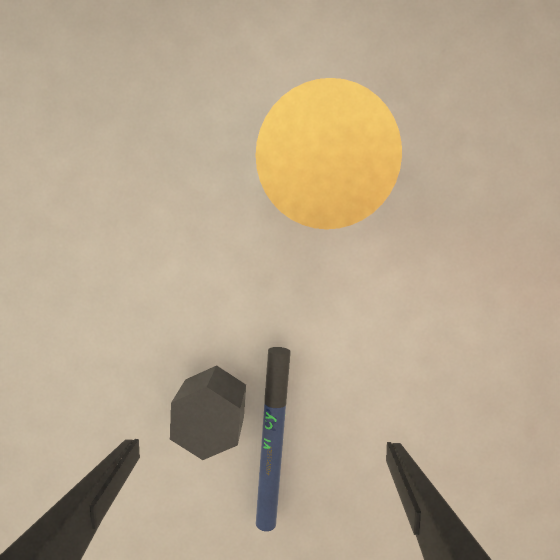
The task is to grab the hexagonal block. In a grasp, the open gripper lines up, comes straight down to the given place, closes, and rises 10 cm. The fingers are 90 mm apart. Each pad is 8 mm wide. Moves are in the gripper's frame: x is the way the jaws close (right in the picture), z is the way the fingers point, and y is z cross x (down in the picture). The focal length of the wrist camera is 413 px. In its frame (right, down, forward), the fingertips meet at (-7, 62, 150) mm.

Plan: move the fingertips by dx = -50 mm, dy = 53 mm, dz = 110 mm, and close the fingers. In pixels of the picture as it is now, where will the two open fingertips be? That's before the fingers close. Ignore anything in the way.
(128, 424) and (265, 426)

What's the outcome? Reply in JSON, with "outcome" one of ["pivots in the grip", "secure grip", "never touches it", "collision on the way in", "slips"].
{"outcome": "never touches it"}

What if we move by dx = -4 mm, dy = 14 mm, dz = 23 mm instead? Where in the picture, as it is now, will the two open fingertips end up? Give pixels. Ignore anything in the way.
(150, 445) and (361, 448)

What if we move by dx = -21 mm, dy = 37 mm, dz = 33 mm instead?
(124, 479) and (319, 482)

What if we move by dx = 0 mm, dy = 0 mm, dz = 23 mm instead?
(159, 416) and (373, 418)

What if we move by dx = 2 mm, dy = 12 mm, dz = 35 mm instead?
(173, 429) and (371, 431)

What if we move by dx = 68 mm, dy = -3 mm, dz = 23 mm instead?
(320, 410) and (539, 413)

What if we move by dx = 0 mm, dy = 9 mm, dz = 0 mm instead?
(141, 469) and (385, 472)
